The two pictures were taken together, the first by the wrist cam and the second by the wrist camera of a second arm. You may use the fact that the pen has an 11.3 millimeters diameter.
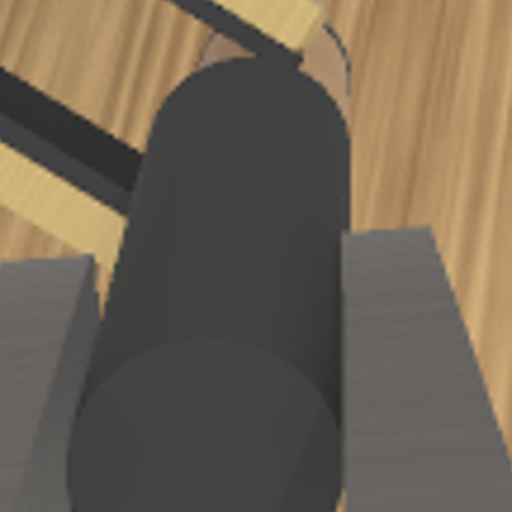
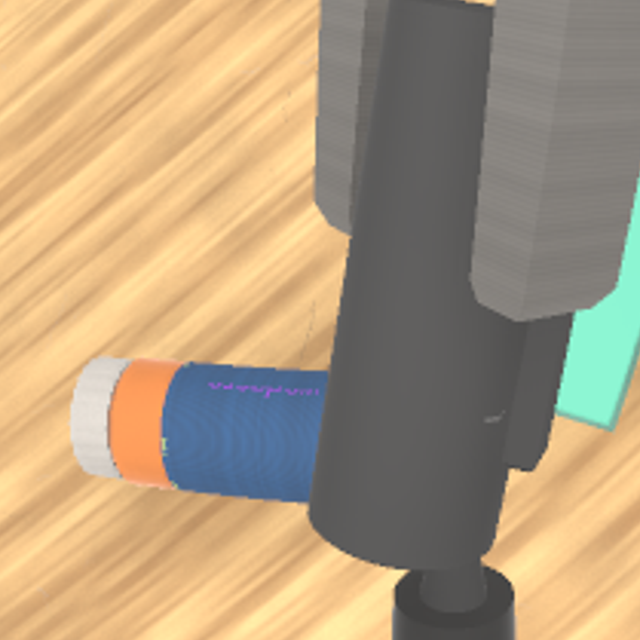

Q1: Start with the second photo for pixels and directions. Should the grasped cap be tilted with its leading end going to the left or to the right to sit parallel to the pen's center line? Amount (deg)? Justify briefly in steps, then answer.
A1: Leading end at [401, 524]
30 mm back along its center line: [463, 172]
If it were straight, that would be at [396, 176]
The difference has a component of 67.3 px to the right
At about 13.79 px/mm, that's 67.3 / 13.79 = 4.9 mm
Its back end leans asin(4.9 / 30) = 9° that way, so its leading end points to the left
=> 9° right
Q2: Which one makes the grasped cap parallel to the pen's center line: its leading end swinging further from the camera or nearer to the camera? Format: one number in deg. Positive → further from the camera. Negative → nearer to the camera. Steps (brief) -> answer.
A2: If it were straight, the grasped cap would be seen about 56° from end-on
It's seen about 61° from end-on
Its back end leans 61 - 56 = 5° further from the camera, so its leading end points nearer to the camera
=> +5
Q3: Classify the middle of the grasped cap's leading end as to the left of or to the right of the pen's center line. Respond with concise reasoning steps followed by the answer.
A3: Leading end at [401, 524], pen at [454, 523]
Gap along the axis ≈ 1.5 mm
Pushed straight on, it lands at [401, 539]
Its miss has a component of 52.9 px to the left
Scale that way ≈ 12.44 px/mm
Offset = 52.9 / 12.44 = 4.3 mm
=> Left
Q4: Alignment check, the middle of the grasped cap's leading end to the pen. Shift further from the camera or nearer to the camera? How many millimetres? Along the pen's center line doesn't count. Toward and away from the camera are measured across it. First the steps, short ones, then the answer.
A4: The second photo: leading end at [401, 524], pen at [454, 523]
The first photo: leading end at [249, 152], pen at [247, 213]
Let g be the gap along the axis, d the offset away from the second photo's camera, and s the offset to the right in the second photo
s ≈ -4.3 mm
In the second photo it looks -0.1 mm out along the axis: 0.83 g + 0.56 d + 0.01 s = -0.1
In the first photo it looks -0.7 mm across the axis (right is positive): 0.94 d - 0.35 s = -0.7
Solving: g = 1.5 mm, d = -2.3 mm
=> 2.3 mm further
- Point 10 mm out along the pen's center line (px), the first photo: [240, 249]
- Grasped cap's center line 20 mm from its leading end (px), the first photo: [232, 277]
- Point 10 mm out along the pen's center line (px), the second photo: [454, 422]
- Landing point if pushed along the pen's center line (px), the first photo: [250, 148]
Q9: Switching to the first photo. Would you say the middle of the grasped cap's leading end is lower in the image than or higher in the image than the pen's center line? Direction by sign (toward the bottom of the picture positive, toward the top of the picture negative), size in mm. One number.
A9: -4.8
